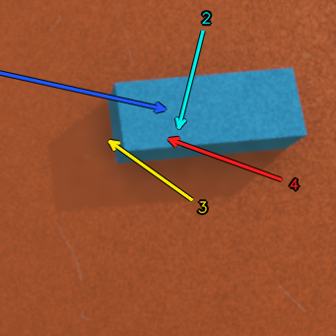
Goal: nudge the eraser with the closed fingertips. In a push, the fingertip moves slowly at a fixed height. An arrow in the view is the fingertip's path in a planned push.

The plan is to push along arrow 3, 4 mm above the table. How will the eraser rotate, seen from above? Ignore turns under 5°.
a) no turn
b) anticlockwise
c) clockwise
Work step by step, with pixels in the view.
The push goes from (191, 199) to (110, 141).
In the view, it goes mostly left.
The center of mass is at (202, 116).
The push's line passes below the center of mass.
Pushing left, below the center of mass, turns it clockwise.
Answer: c
